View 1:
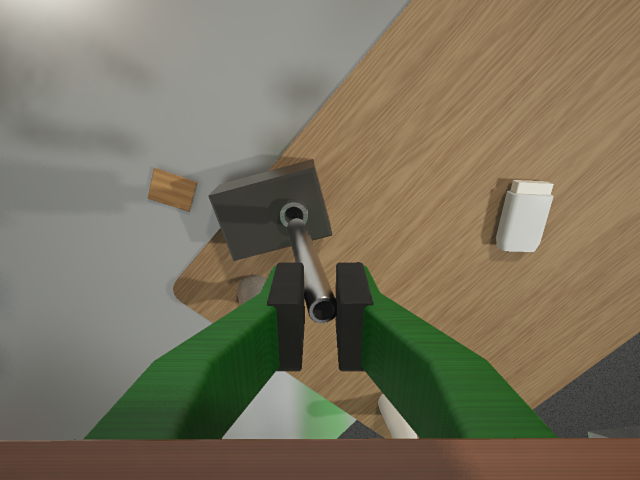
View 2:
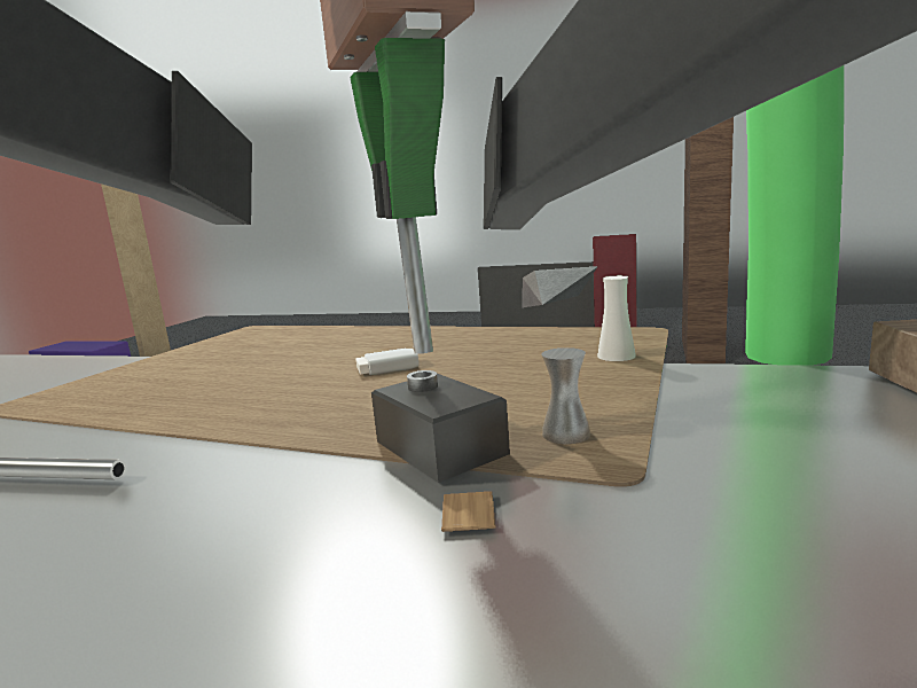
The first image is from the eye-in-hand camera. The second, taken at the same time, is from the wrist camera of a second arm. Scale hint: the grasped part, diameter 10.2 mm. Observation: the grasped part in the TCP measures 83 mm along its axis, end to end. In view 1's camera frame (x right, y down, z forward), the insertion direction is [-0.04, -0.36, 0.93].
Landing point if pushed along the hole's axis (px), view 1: [297, 220]

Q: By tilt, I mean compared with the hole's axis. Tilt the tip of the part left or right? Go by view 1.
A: Right
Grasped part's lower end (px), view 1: [296, 227]

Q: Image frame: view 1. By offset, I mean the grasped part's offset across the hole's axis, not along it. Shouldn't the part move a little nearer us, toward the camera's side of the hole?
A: Yes

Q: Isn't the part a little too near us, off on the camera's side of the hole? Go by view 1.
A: No
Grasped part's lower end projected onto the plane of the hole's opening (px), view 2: [426, 373]
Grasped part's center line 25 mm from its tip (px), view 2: [417, 304]

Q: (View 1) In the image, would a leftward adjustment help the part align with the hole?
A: Yes

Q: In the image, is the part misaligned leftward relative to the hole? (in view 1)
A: No
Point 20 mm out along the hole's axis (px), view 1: [292, 227]
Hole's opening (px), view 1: [293, 216]
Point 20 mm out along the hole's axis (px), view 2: [418, 337]
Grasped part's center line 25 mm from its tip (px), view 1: [302, 245]
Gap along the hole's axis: 11 mm
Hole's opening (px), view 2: [421, 374]
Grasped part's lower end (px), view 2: [423, 352]

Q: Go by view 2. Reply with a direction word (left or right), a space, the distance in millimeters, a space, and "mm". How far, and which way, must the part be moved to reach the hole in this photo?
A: left 2 mm

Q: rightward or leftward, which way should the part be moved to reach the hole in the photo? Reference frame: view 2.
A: leftward
